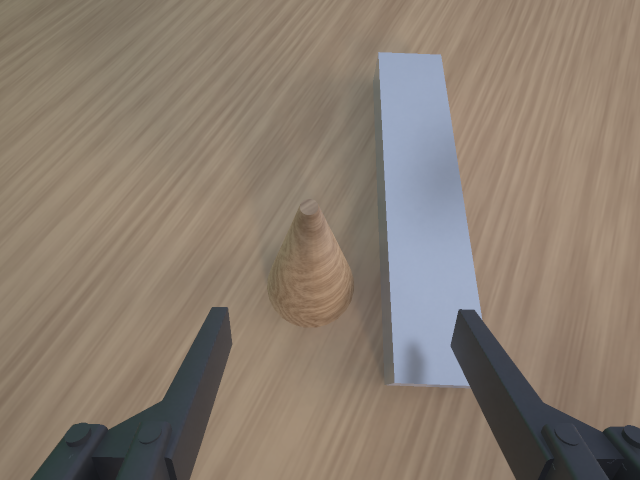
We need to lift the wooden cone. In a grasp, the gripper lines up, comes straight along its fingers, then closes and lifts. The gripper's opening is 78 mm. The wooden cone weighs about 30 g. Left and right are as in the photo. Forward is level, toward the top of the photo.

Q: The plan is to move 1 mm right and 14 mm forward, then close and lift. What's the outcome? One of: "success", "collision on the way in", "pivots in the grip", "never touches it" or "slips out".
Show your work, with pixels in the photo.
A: Open fingertips: [237, 288] and [450, 290]
Their height above the table: 53 mm
Way in: clear.
Between the pads: nothing. They close 6 mm short of it.
Answer: never touches it
